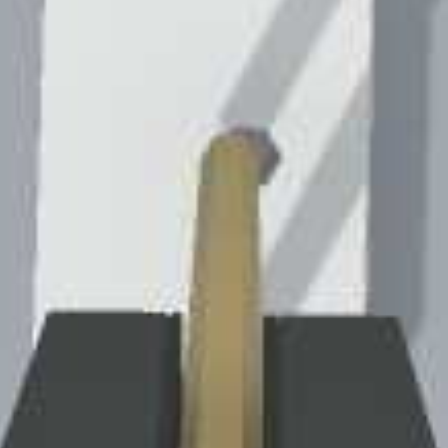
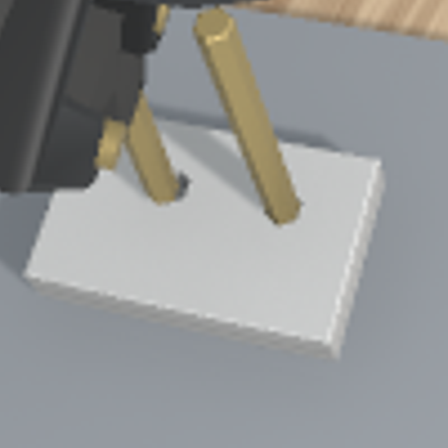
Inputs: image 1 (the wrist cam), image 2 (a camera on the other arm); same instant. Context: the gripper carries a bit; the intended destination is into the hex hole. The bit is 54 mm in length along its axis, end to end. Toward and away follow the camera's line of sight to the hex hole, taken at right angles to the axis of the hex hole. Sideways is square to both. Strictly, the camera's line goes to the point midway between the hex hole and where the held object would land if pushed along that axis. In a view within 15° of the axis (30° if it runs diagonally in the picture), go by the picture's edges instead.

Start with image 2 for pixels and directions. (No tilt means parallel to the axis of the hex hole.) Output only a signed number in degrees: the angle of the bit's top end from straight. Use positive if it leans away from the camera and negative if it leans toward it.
-2.4
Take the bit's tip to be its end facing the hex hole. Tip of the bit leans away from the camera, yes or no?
Yes
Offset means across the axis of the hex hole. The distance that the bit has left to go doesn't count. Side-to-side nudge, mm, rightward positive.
1.4 mm
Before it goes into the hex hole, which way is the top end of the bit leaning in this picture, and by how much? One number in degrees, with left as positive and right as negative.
-2.7°
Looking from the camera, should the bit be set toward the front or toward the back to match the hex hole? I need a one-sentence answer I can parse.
It should be set toward the back.
